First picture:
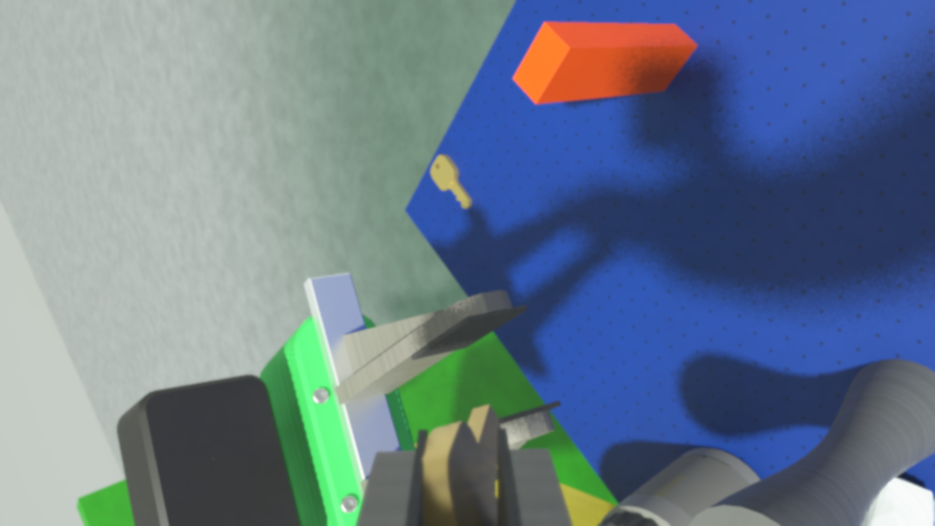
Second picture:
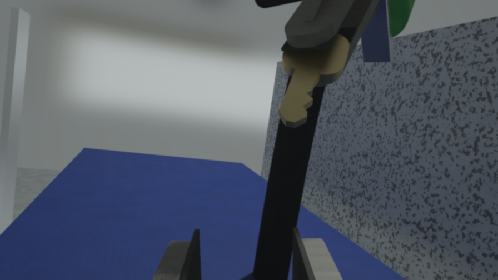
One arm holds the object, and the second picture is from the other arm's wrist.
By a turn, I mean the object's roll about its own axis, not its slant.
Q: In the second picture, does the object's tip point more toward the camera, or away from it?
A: Toward

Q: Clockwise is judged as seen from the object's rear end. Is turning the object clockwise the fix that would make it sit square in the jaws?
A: Yes
